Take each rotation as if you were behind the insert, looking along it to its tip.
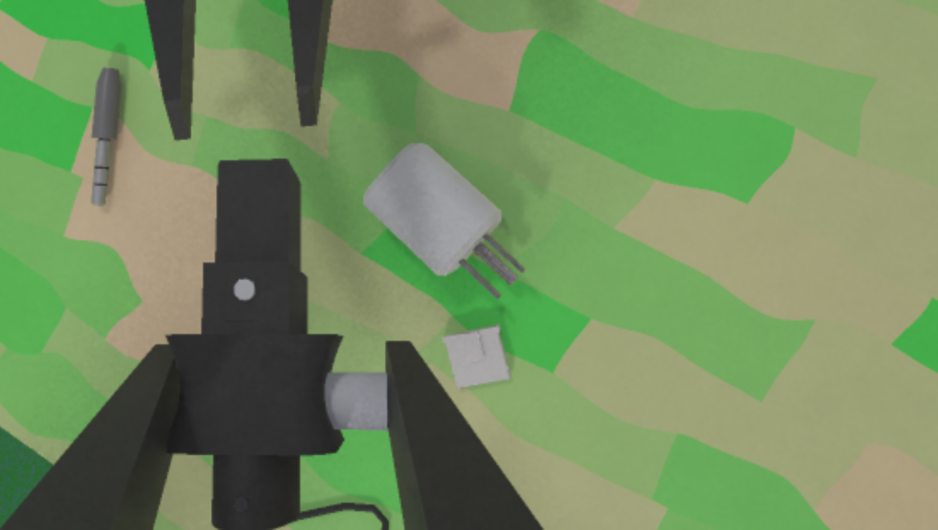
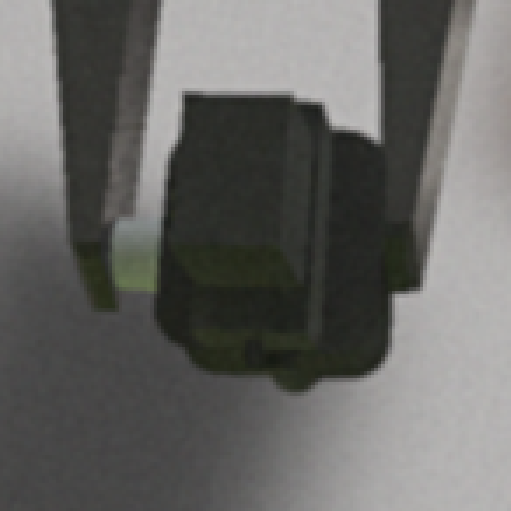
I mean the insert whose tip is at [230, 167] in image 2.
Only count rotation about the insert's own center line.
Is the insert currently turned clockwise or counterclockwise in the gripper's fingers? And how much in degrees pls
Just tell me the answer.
Counterclockwise, 6°
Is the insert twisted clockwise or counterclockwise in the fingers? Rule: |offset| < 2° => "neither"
Counterclockwise
